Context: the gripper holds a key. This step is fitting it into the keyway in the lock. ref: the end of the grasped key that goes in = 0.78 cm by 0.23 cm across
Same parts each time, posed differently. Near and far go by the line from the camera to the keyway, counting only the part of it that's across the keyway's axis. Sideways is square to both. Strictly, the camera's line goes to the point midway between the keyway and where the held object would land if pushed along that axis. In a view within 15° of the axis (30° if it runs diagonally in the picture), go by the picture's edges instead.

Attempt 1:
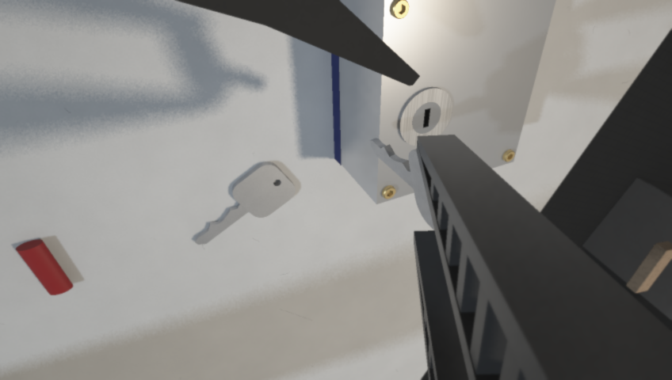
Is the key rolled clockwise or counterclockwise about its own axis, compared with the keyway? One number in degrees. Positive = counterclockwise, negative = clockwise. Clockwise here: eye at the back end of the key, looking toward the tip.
+10.9

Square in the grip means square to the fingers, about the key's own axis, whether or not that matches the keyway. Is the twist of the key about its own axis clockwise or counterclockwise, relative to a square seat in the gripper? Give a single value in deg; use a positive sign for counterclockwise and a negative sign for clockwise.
+10.9

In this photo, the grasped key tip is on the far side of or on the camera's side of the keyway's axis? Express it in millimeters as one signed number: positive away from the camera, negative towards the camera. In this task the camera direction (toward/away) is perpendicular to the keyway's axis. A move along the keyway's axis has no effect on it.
-22.0

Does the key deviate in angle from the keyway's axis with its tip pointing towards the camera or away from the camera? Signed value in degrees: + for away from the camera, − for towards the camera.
+7.0
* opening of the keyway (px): (426, 118)

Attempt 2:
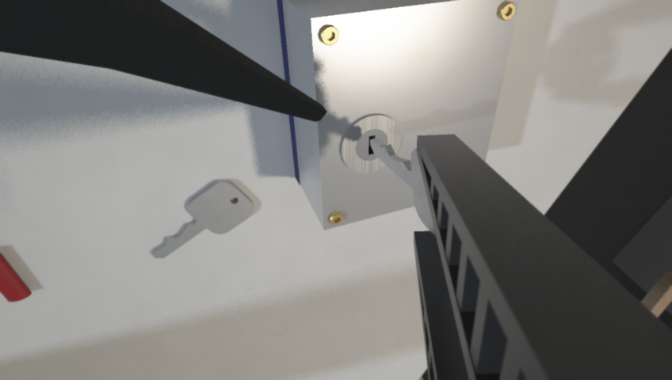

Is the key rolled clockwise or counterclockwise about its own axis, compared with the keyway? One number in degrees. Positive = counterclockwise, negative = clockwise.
+5.7

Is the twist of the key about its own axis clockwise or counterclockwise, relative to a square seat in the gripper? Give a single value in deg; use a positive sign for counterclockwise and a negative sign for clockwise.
+5.7

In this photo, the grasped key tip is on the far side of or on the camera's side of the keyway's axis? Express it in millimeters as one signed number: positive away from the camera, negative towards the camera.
-6.1

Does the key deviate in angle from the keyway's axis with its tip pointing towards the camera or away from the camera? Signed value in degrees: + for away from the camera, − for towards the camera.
+4.5
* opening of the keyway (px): (371, 145)
